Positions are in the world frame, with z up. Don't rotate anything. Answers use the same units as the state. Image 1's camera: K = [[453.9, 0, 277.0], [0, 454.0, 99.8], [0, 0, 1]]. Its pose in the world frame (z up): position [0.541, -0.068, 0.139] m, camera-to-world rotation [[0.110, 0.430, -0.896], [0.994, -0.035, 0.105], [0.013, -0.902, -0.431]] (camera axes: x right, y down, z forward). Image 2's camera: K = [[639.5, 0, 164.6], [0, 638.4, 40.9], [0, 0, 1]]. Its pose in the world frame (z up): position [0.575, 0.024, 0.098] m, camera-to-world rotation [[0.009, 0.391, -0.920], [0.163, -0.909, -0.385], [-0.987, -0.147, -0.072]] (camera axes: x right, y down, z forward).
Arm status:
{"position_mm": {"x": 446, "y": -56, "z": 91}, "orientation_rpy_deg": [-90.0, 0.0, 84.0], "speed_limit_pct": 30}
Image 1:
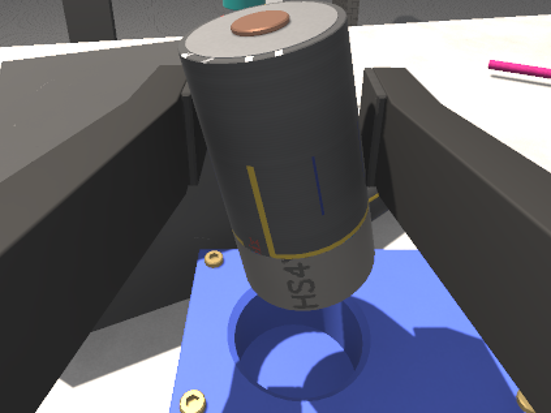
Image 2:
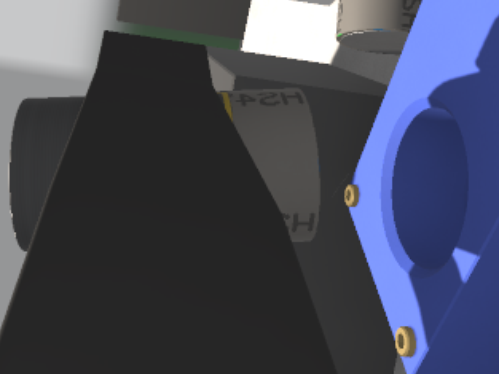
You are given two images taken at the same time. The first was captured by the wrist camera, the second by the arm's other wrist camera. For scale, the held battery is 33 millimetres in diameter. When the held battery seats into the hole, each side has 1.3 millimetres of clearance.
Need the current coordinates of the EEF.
{"x": 446, "y": -56, "z": 91}

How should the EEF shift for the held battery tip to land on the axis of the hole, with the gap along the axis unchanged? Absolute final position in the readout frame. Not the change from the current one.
{"x": 446, "y": -58, "z": 91}
